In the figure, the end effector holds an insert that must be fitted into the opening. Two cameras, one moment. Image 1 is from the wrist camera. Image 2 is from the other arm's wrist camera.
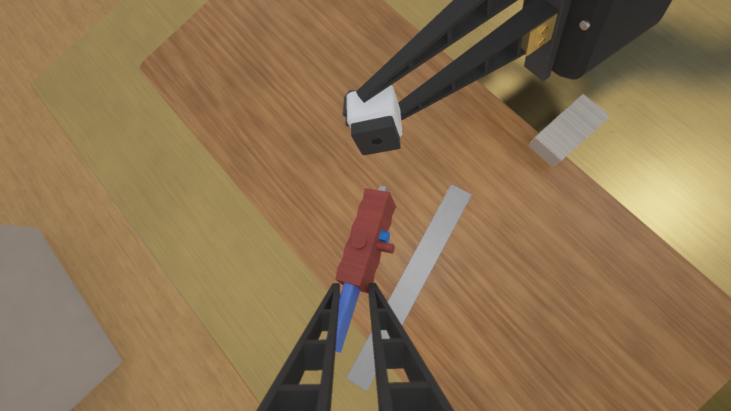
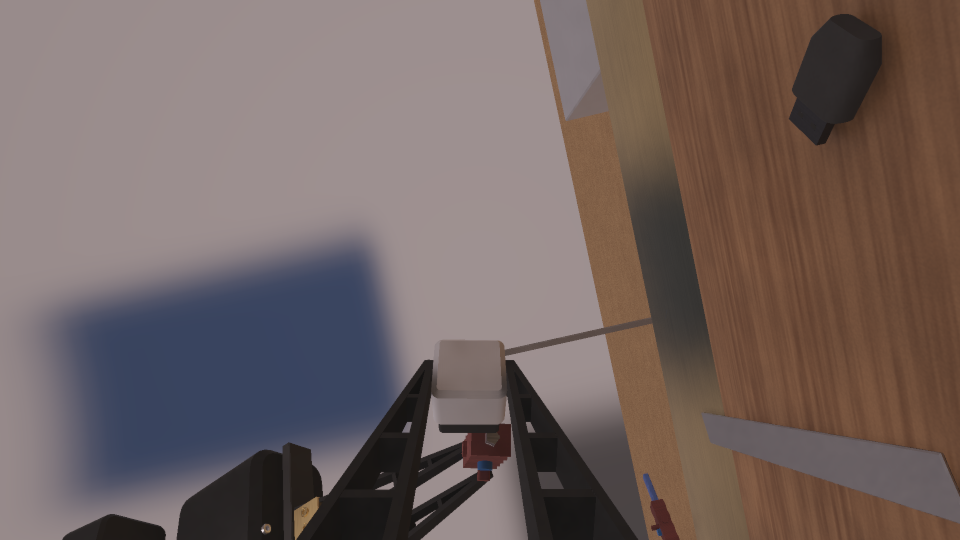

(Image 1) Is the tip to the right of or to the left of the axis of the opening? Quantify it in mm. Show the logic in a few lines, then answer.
Tip at [383, 188], opening at [376, 142]
Gap along the axis ≈ 20.4 mm
Pushed straight in, it lands at [381, 151]
Its miss has a component of 3.8 px right
Scale that way ≈ 2.06 px/mm
Offset = 3.8 / 2.06 = 1.8 mm
Answer: right, 1.8 mm

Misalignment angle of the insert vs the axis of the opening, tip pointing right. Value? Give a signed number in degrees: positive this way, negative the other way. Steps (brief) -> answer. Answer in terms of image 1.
Tip at [383, 188]
50 mm back along its center line: [351, 290]
If it were straight, that would be at [391, 295]
The difference has a component of 39.8 px left
At about 2.36 px/mm, that's 39.8 / 2.36 = 16.9 mm
Its back end leans asin(16.9 / 50) = 20° that way, so its tip points right
Answer: 20

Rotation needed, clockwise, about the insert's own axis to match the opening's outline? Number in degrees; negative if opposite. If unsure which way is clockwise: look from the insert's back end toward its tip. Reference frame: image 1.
1

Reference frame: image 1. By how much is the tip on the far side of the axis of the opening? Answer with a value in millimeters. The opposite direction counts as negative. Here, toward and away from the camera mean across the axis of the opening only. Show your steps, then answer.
Image 1: tip at [383, 188], opening at [376, 142]
Image 2: tip at [492, 436], opening at [469, 406]
Let g be the gap along the axis, d the offset away from image 1's camera, and s the offset to the right in image 1
s ≈ 1.8 mm
In image 1 it looks 22.0 mm out along the axis: 0.85 g + 0.53 d = 22.0
In image 2 it looks 9.1 mm across the axis (right is positive): 0.98 d + 0.2 s = 9.1
Solving: g = 20.3 mm, d = 8.9 mm
Answer: 8.9

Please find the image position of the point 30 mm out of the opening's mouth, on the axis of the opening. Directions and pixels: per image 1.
[380, 200]

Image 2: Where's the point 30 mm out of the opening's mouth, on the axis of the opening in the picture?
[468, 449]

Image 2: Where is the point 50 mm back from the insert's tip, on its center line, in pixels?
[478, 456]

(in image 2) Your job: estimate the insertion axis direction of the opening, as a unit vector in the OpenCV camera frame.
[0.02, -0.75, -0.66]

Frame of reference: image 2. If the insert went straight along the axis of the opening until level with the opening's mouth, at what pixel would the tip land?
[495, 406]
